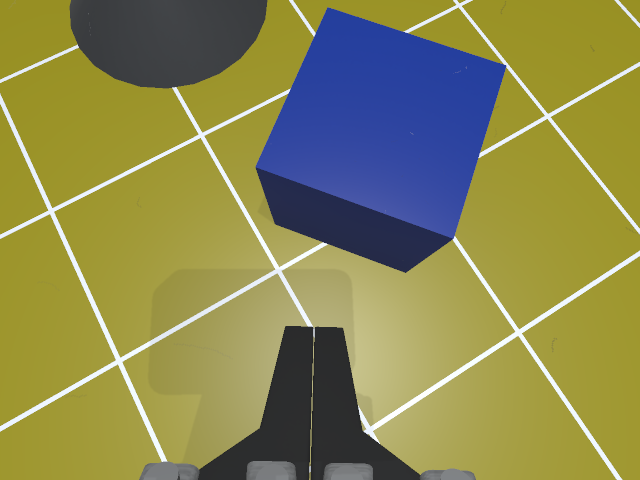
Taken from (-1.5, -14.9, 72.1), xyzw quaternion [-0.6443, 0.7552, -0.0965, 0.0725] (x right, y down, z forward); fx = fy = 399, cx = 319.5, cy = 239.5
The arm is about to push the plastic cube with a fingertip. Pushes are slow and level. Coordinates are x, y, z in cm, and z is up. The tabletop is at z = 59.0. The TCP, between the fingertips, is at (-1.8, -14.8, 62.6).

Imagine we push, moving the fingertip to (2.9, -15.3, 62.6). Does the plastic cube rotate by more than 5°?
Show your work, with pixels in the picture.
The push goes from (313, 353) to (304, 162).
In the picture, it goes mostly up.
The center of mass is at (371, 157). Projected to the push's height, it's at (378, 138).
The push's line passes left of the center of mass.
Pushing up, left of the center of mass, turns it clockwise.
Answer: Yes

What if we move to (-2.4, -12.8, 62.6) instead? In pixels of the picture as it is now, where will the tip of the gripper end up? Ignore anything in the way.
(229, 392)

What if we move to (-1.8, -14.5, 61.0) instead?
(302, 353)
